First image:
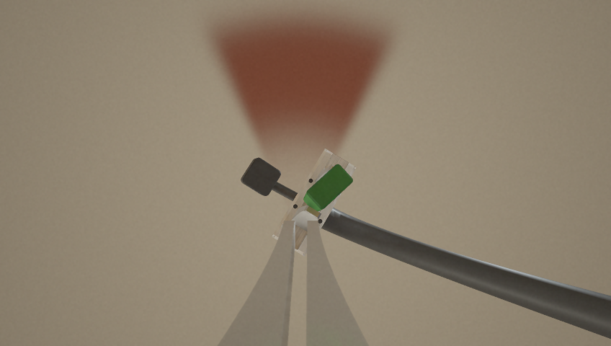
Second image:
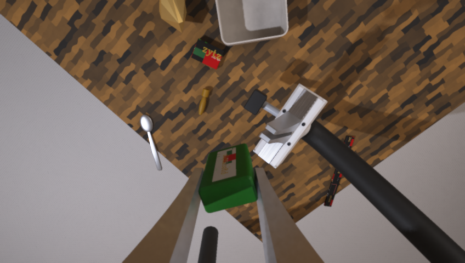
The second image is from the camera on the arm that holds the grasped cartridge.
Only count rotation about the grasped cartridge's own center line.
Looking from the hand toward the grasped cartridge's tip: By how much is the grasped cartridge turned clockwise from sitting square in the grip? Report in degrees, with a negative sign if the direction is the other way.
-16.7

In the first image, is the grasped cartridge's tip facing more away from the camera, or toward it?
toward

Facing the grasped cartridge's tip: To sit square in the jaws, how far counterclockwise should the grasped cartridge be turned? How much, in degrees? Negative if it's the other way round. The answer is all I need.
+16.7

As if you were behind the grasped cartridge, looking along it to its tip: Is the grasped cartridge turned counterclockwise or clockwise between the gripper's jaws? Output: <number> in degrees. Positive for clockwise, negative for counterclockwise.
-16.7
